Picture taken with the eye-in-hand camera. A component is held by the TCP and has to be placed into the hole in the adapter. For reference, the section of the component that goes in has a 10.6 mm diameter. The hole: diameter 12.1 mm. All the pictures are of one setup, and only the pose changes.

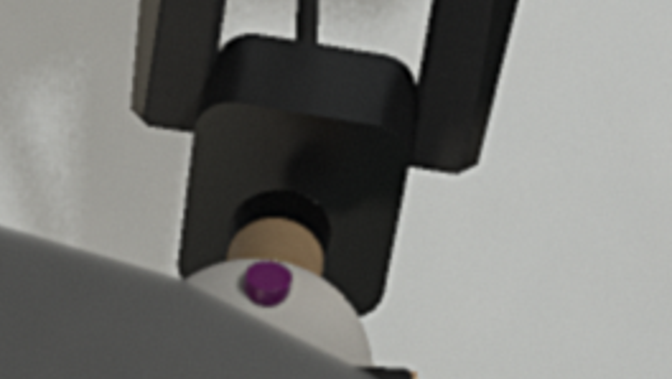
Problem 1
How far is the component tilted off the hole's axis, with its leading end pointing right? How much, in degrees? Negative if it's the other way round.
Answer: 0
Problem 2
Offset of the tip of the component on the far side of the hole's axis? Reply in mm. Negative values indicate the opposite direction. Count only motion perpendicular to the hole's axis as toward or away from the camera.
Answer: -4
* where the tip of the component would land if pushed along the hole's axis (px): [286, 207]

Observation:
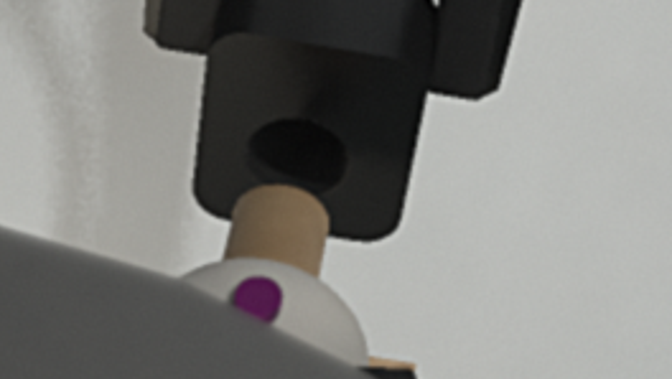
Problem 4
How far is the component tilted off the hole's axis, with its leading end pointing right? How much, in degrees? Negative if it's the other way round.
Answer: 0
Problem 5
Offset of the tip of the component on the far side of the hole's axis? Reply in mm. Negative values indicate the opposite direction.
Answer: -1
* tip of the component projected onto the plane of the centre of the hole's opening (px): [296, 149]

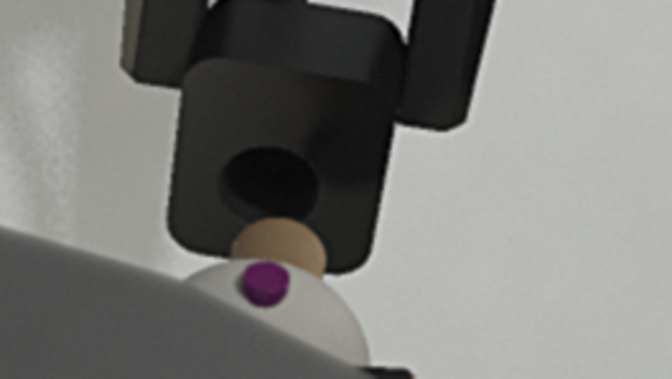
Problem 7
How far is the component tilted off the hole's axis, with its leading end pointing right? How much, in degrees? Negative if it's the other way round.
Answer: 1
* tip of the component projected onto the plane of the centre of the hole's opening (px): [292, 191]

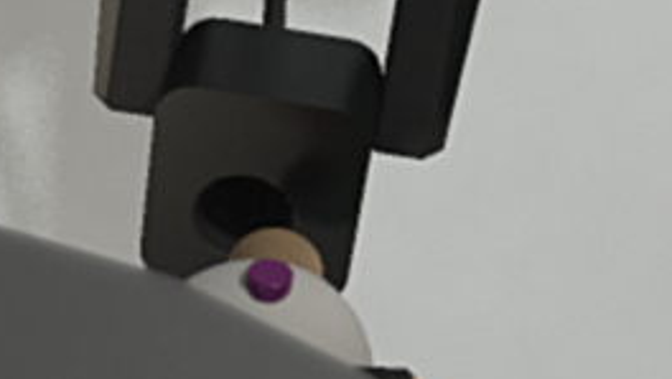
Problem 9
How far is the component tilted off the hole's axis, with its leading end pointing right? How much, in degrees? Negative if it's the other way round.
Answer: 0
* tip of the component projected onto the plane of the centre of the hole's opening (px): [285, 219]

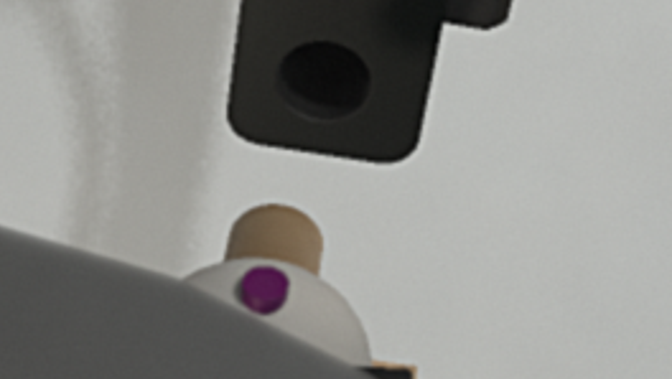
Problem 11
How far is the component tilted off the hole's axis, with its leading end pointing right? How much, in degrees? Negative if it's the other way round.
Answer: 0
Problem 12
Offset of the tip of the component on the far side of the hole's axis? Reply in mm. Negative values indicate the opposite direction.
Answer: 3
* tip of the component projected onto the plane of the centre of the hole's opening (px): [304, 97]

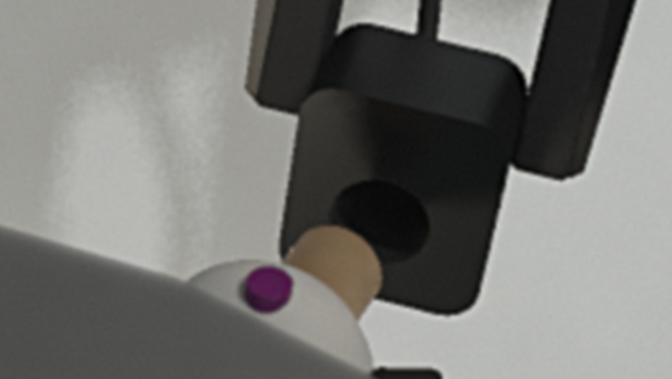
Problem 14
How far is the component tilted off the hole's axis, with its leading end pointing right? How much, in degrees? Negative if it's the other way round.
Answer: 11
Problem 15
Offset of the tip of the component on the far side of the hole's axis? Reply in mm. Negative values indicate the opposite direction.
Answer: -2
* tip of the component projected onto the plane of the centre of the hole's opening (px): [363, 201]

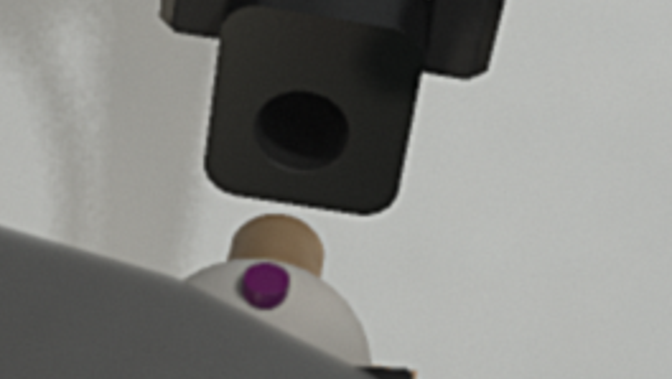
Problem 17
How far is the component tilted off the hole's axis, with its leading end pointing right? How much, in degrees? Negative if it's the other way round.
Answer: 0
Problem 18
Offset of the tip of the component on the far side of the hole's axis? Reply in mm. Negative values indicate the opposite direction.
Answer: 0
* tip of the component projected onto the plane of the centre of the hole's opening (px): [302, 132]

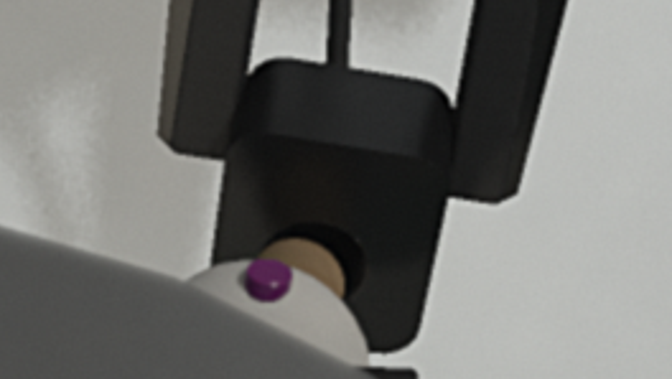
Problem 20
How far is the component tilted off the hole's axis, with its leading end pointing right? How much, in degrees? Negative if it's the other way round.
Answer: 8
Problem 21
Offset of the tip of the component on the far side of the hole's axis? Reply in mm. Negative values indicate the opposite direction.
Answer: 0
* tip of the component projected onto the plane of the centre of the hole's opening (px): [301, 267]
